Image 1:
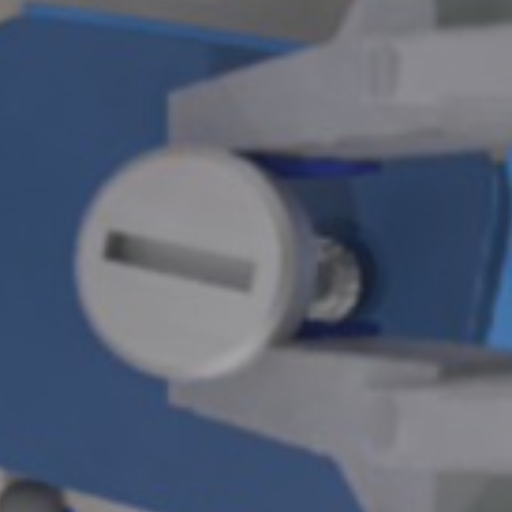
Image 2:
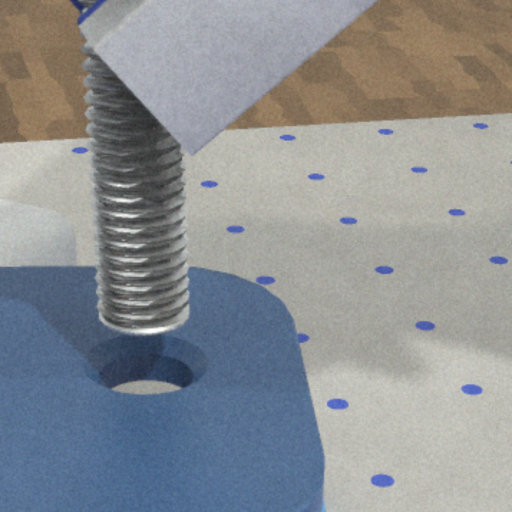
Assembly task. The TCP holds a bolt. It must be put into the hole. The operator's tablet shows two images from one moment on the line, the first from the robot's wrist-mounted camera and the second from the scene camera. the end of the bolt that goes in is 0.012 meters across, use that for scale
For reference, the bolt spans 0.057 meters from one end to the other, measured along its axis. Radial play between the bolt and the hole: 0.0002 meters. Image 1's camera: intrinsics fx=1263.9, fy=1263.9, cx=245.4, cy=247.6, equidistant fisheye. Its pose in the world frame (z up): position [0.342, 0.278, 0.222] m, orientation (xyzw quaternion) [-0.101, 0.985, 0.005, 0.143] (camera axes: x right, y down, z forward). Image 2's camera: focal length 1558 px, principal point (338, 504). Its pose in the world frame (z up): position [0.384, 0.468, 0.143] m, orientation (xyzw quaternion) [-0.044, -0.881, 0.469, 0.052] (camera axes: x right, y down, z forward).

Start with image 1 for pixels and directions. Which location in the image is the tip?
(319, 280)
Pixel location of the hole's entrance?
(332, 273)
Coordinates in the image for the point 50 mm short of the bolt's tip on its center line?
(202, 264)
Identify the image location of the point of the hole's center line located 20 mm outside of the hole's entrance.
(299, 273)
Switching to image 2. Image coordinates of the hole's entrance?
(145, 363)
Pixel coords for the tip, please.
(144, 318)
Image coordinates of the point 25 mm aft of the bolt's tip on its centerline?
(135, 128)
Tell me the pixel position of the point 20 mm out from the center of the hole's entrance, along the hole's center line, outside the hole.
(142, 221)
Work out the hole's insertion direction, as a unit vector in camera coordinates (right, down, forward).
[-0.05, 0.83, 0.56]
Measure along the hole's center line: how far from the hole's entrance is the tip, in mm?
7.1 mm
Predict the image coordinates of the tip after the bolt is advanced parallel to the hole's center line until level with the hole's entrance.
(145, 366)
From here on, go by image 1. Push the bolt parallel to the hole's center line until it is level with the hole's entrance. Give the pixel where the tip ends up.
(330, 280)
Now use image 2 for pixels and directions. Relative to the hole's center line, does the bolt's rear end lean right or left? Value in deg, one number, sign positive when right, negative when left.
-1
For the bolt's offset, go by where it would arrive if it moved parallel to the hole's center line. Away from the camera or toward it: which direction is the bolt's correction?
Away from the camera.
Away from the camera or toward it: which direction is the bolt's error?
Toward the camera.
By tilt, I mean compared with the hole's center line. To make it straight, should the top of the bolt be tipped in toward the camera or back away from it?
It should be tipped 2 degrees in toward the camera.
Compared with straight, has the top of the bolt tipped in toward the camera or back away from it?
It has tipped 2 degrees back away from the camera.
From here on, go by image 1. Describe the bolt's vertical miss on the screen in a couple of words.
Too far down
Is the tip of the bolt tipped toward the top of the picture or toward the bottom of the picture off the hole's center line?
down
